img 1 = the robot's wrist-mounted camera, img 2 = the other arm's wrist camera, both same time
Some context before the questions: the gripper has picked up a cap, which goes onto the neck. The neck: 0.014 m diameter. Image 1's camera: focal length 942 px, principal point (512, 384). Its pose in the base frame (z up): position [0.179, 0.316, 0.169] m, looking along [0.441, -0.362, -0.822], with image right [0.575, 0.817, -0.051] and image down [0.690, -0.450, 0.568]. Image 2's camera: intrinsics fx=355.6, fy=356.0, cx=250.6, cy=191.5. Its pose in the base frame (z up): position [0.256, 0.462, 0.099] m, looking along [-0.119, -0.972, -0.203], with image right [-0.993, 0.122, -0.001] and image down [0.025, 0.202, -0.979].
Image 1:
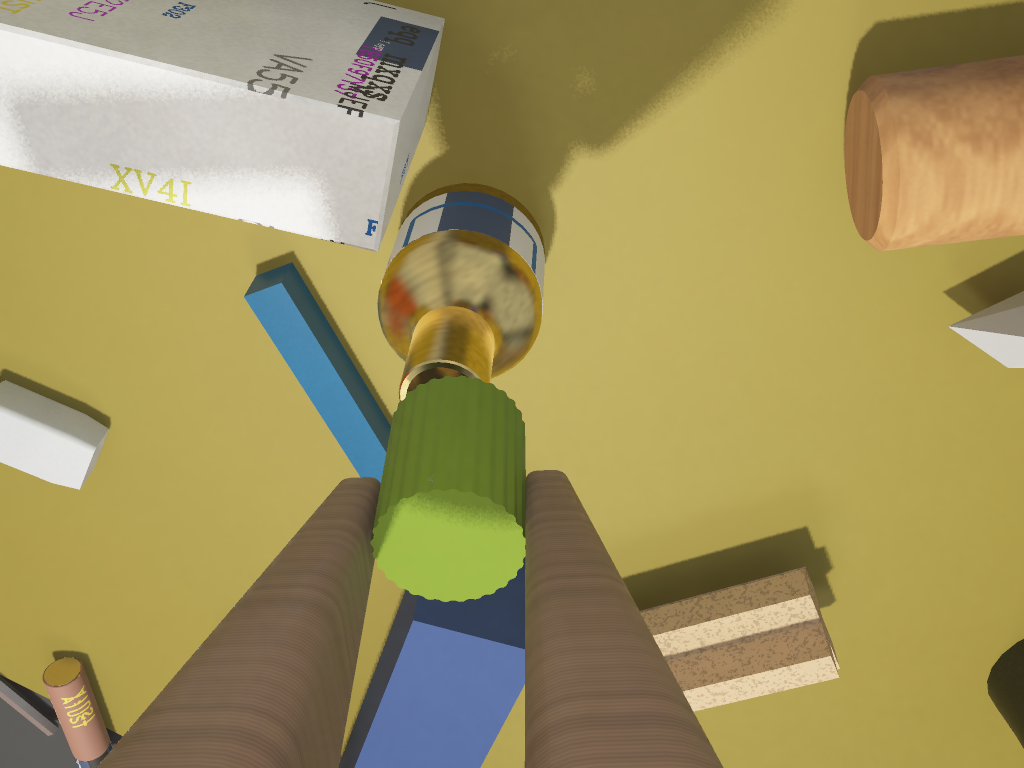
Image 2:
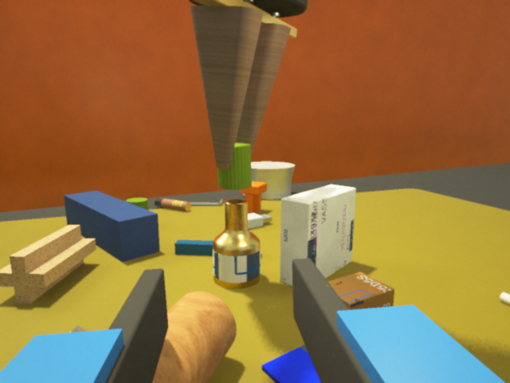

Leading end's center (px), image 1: (458, 430)
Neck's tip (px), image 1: (443, 398)
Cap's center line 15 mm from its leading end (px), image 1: (452, 499)
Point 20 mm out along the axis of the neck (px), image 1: (426, 482)
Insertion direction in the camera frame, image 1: [0.05, -0.57, 0.82]
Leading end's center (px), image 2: (235, 186)
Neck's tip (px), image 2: (236, 201)
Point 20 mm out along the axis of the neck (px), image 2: (235, 168)
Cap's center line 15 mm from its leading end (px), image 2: (234, 160)
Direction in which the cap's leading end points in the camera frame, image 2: [0.02, 0.97, 0.24]
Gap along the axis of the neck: 10.1 mm
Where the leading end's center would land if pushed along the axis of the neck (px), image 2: (235, 202)
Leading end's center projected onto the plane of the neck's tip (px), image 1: (464, 391)
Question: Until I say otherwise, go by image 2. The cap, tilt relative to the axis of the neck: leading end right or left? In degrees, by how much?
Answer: 1° right
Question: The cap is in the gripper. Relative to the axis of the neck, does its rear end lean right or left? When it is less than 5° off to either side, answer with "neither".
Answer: neither
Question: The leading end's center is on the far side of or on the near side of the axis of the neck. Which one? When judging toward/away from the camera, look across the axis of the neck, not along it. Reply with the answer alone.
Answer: Near side
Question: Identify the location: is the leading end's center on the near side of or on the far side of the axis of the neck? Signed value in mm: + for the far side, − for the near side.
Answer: -3.7
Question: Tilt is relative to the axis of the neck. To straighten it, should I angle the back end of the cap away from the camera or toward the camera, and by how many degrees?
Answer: Away from the camera, 2 degrees
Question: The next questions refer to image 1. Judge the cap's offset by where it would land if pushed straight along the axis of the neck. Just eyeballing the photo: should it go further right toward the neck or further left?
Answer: It should go further left.
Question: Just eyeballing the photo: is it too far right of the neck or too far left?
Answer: It's too far right.
